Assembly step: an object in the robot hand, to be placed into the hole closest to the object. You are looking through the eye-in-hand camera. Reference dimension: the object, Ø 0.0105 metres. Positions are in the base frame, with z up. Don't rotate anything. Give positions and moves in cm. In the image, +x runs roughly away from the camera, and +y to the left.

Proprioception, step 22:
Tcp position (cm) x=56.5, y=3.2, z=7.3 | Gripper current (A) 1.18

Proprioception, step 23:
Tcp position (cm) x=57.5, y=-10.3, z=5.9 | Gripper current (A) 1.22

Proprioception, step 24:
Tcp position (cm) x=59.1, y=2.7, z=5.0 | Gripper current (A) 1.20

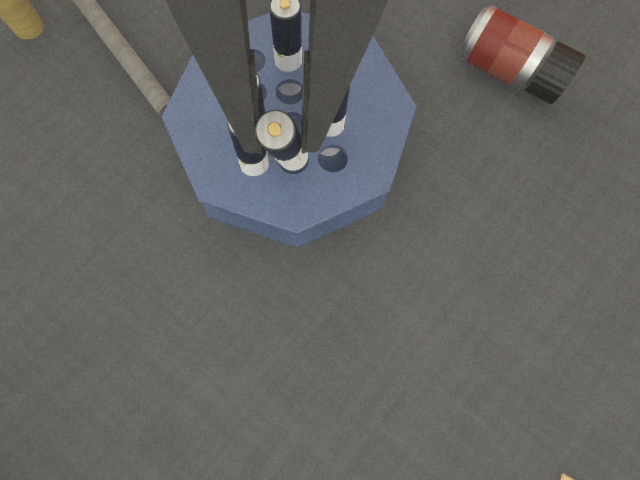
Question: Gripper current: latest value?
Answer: 1.20 A
